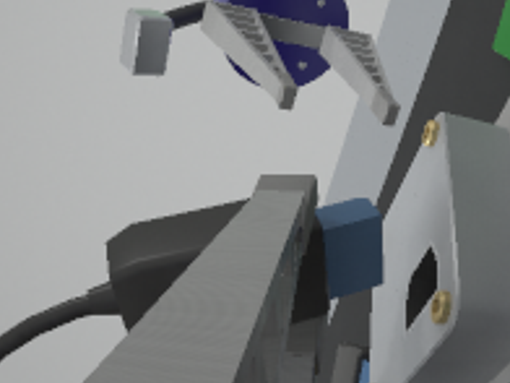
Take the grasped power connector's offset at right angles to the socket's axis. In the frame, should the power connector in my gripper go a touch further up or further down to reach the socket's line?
down
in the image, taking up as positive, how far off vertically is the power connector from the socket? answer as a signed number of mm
+8.8 mm
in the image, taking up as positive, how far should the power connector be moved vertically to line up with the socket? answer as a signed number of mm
-8.8 mm
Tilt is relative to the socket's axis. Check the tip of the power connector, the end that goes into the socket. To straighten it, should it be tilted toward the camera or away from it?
Toward the camera
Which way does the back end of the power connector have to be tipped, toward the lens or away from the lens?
Away from the lens
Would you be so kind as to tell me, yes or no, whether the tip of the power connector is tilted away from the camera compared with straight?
Yes
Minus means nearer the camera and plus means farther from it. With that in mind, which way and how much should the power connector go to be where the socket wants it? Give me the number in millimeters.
-4.9 mm
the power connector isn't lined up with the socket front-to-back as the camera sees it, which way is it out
back, away from the camera
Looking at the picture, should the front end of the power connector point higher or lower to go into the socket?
lower
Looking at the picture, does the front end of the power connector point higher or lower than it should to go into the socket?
higher
